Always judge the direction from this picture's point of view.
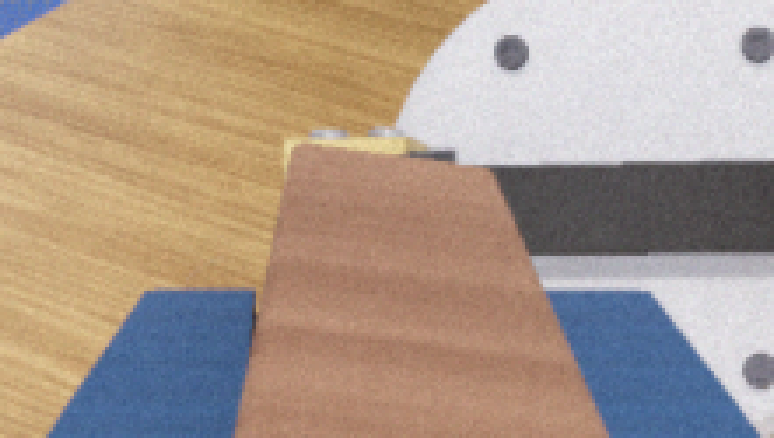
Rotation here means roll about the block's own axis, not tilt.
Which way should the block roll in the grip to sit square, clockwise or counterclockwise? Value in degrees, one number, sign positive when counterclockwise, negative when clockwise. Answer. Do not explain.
+8.0

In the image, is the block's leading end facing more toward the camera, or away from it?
Away
